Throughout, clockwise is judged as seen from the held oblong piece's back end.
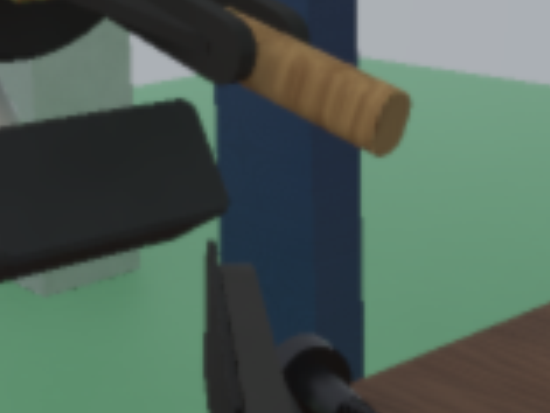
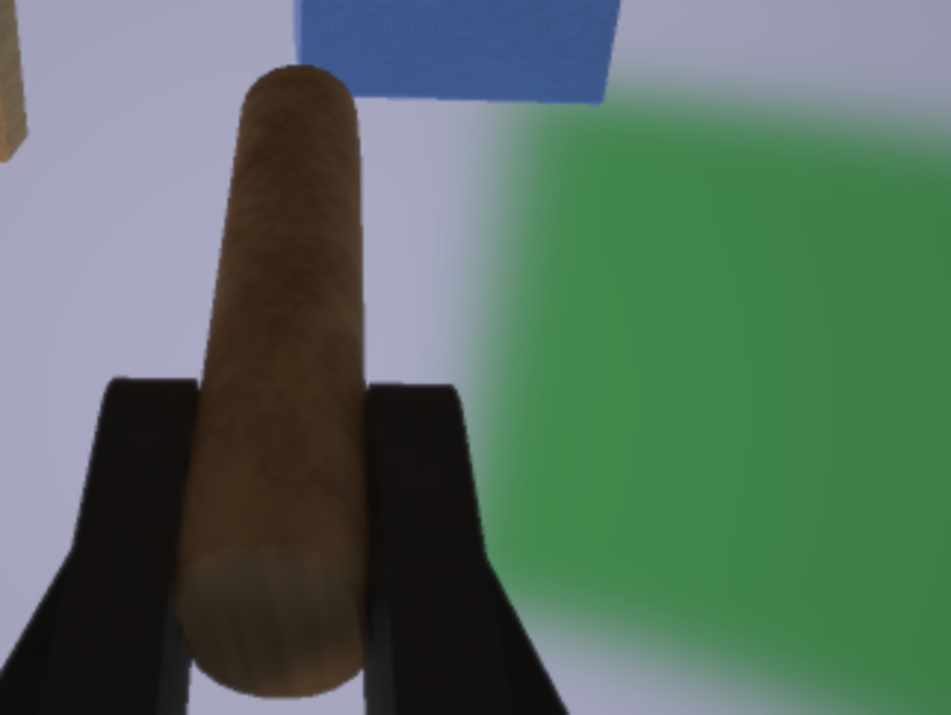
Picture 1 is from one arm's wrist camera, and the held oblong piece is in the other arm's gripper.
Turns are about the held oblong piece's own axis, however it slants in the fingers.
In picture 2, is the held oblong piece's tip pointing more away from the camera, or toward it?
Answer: Away

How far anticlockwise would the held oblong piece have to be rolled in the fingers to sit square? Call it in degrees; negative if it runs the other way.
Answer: -8
